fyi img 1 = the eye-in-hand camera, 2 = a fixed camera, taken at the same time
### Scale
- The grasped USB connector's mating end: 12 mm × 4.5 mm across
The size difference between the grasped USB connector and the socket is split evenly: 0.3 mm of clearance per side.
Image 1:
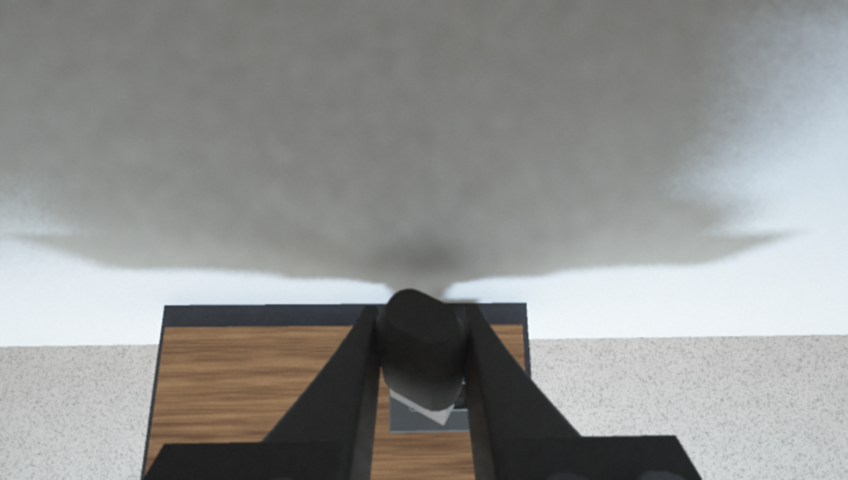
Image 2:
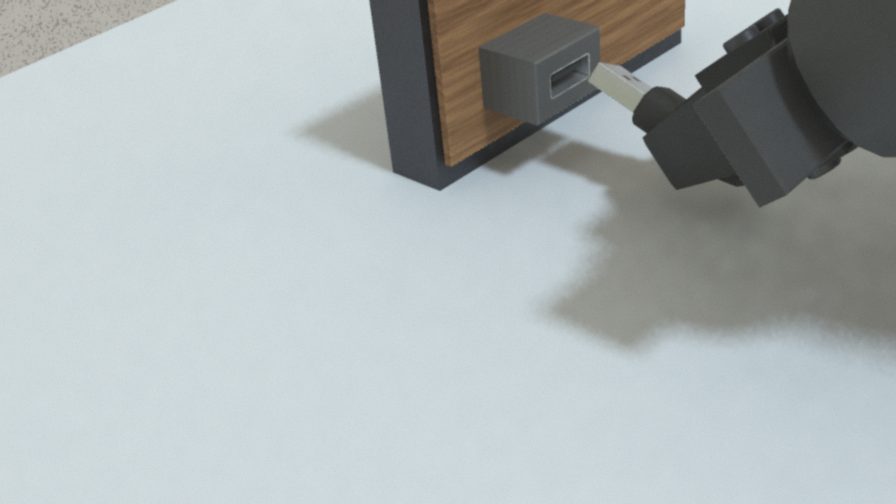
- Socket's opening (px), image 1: (440, 396)
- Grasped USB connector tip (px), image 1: (422, 400)
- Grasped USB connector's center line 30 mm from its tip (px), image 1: (421, 334)
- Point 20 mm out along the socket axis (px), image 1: (446, 402)
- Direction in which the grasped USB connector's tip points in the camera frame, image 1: [-0.01, 0.60, 0.80]
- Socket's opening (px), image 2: (570, 75)
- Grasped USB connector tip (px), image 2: (603, 73)
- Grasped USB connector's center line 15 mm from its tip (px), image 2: (661, 113)
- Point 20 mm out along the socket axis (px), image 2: (651, 98)
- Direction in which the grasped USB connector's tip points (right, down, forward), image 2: [-0.72, -0.59, 0.37]
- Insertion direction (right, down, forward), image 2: [-0.72, -0.32, 0.61]
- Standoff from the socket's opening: 5.6 mm
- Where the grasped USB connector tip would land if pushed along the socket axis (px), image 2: (581, 67)
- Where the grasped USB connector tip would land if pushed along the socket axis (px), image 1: (421, 399)

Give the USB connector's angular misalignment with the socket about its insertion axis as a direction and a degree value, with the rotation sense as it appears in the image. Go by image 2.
clockwise 29 deg

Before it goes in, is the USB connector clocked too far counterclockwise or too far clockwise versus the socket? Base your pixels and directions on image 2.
clockwise

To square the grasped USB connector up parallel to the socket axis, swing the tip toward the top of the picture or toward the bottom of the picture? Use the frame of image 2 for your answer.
Down

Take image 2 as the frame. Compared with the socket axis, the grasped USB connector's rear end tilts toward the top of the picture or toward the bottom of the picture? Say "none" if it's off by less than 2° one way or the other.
Down

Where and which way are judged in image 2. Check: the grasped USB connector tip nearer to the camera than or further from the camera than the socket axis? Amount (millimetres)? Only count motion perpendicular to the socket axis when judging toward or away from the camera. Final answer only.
Further, 3.2 mm

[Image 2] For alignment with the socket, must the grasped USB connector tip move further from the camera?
No

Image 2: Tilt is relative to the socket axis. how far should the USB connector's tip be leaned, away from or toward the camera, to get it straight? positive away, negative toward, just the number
+12°

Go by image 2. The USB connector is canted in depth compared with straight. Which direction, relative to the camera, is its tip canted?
Toward the camera

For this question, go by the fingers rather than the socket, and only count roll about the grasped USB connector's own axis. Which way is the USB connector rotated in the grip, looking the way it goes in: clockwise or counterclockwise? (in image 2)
clockwise
